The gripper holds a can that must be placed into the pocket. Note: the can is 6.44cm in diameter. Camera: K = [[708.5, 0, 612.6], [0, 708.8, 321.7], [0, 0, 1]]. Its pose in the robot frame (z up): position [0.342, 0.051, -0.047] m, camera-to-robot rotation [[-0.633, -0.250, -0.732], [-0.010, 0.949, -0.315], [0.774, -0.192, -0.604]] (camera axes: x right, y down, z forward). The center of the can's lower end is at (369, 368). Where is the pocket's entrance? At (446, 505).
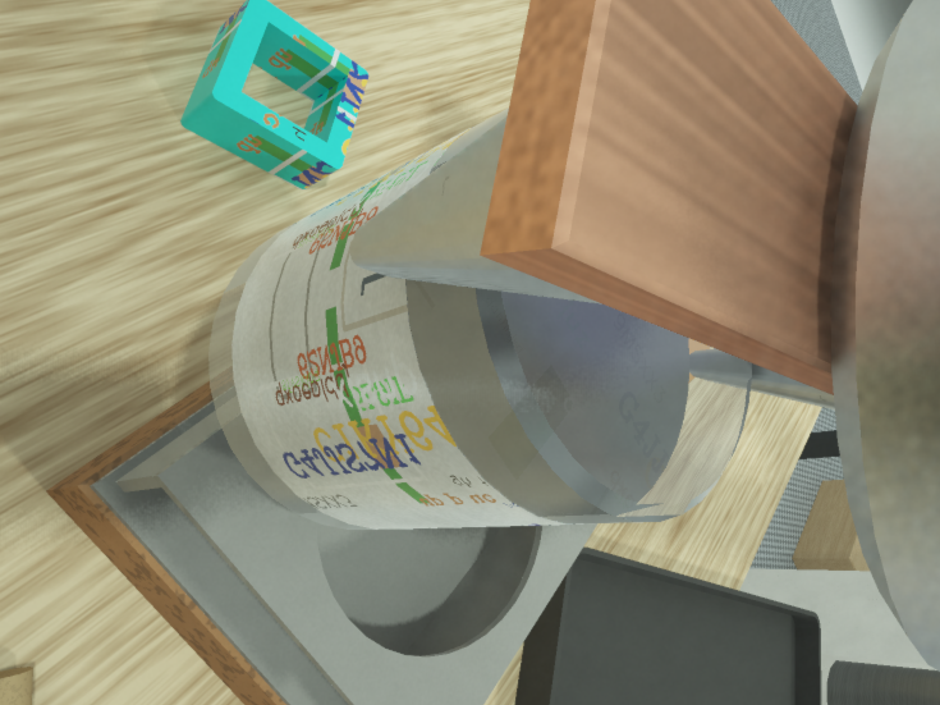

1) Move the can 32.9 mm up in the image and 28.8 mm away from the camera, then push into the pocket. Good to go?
Not yet. That move goes the wrong way. Move the can 32.9 mm down in the image and 28.8 mm away from the camera. Then guide it straight in.
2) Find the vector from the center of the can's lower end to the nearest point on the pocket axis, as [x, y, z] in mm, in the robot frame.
[-36.0, 24.8, 0.0]
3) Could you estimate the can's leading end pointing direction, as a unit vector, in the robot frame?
[0.01, 0.00, -1.00]
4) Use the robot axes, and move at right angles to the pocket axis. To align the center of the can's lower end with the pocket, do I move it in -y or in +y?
+y
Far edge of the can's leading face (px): (479, 363)
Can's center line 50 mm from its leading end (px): (541, 323)
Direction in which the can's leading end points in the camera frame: [-0.78, 0.19, 0.60]
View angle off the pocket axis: 38°
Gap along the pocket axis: 17.0 mm
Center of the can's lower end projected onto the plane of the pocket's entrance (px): (326, 380)
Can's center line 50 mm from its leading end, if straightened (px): (540, 322)
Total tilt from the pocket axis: 0°
